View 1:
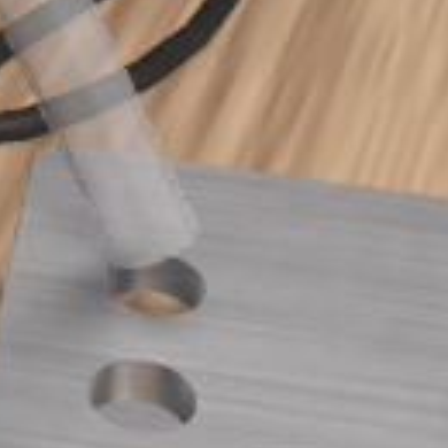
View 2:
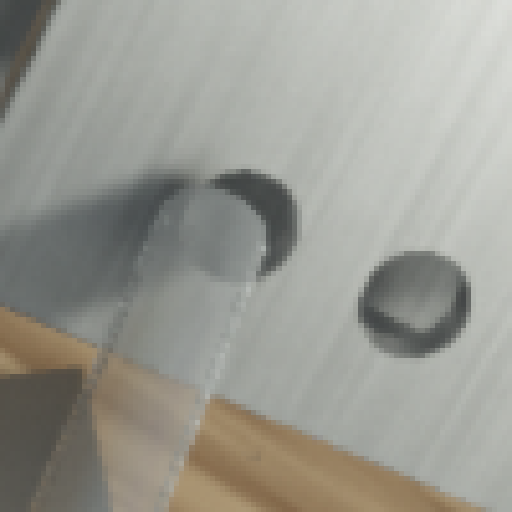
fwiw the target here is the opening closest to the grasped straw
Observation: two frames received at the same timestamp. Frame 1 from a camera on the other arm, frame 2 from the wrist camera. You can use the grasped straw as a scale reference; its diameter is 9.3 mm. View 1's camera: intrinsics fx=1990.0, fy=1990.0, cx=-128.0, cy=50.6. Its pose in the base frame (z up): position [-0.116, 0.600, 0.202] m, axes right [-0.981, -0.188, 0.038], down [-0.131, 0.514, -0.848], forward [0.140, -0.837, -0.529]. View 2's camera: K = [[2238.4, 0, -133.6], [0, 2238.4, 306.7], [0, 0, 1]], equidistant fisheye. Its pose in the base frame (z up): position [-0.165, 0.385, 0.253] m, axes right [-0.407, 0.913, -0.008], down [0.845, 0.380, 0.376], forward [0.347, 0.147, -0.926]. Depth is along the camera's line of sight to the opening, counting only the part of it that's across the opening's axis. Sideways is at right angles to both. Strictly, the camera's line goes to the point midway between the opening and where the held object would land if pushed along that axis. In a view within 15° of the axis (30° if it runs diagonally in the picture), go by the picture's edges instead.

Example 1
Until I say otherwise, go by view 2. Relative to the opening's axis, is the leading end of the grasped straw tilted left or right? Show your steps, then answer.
Leading end at (213, 229)
20 mm back along its center line: (143, 399)
If it were straight, that would be at (249, 321)
The difference has a component of 129.4 px left
At about 13.14 px/mm, that's 129.4 / 13.14 = 9.8 mm
Its rear end leans asin(9.8 / 20) = 29° that way, so its leading end points right
=> Right
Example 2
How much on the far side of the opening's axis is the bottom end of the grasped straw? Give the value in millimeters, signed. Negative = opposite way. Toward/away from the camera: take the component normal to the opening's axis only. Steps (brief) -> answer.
View 2: leading end at (213, 229), opening at (241, 227)
View 1: leading end at (155, 244), opening at (155, 283)
Let g be the gap along the axis, d the offset away from view 2's camera, and s the offset to the right in view 2
s ≈ -2.3 mm
In view 2 it looks -0.8 mm out along the axis: 0.37 g + 0.93 d + 0.01 s = -0.8
In view 1 it looks 3.9 mm out along the axis: 0.79 g - 0.47 d - 0.4 s = 3.9
Solving: g = 2.6 mm, d = -1.9 mm
=> -1.9
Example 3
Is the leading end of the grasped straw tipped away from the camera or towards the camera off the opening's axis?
Towards
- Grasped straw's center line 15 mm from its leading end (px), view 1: (95, 116)
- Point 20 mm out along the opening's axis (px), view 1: (178, 118)
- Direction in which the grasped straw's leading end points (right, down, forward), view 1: [0.43, 0.87, 0.23]
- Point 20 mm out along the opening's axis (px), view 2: (279, 317)
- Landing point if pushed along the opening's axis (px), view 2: (208, 218)
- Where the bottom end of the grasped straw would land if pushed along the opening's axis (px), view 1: (152, 265)
